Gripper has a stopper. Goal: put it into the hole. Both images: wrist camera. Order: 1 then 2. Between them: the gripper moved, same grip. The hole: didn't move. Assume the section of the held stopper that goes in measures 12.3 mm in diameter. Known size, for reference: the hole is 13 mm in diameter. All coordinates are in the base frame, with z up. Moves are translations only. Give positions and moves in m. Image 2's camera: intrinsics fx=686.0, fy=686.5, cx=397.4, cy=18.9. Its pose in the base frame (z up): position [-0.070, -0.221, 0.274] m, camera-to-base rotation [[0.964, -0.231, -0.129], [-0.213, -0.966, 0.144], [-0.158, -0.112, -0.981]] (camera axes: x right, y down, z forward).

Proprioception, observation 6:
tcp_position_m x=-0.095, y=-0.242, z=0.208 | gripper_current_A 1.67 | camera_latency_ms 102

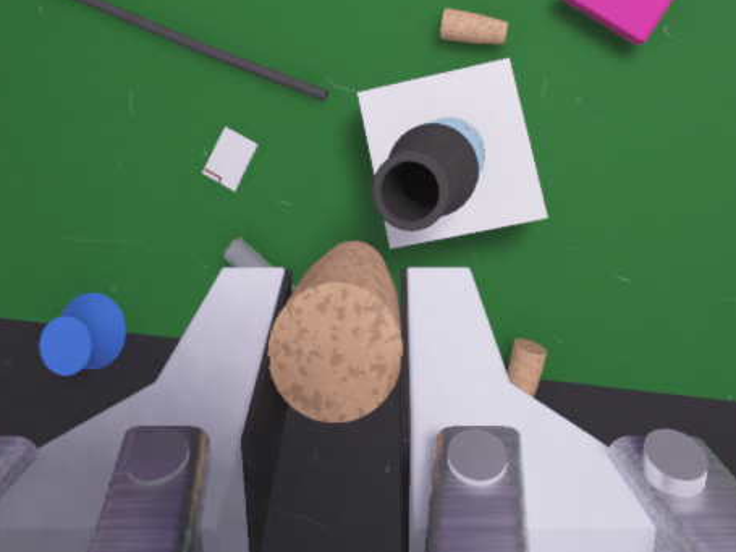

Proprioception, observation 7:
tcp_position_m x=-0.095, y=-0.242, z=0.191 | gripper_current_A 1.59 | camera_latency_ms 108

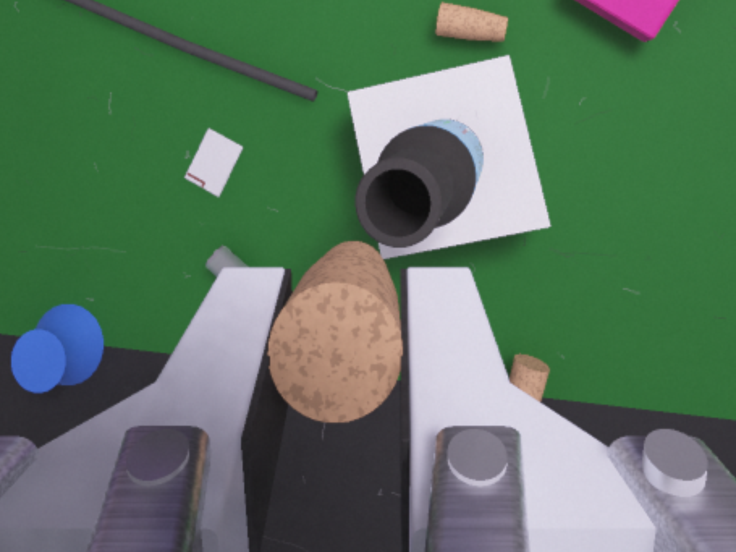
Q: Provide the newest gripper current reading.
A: 1.59 A
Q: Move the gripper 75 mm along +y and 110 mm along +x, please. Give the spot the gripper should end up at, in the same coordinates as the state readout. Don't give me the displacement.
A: x=0.015, y=-0.167, z=0.191
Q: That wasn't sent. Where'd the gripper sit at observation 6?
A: x=-0.095, y=-0.242, z=0.208
